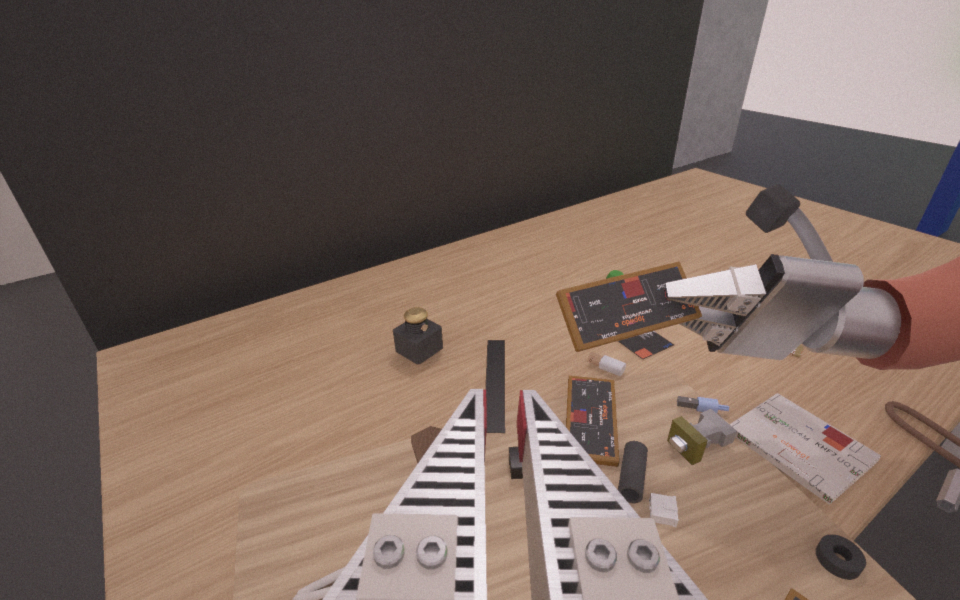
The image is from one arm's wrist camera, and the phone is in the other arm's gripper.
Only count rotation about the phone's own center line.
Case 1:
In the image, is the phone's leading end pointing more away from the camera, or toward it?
toward
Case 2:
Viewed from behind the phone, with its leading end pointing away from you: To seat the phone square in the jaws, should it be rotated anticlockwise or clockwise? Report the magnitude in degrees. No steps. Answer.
clockwise, 20°
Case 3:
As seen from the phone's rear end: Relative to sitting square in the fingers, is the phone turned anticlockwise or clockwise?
anticlockwise
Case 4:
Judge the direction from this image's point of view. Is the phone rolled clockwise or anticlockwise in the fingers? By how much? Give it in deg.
clockwise, 20°
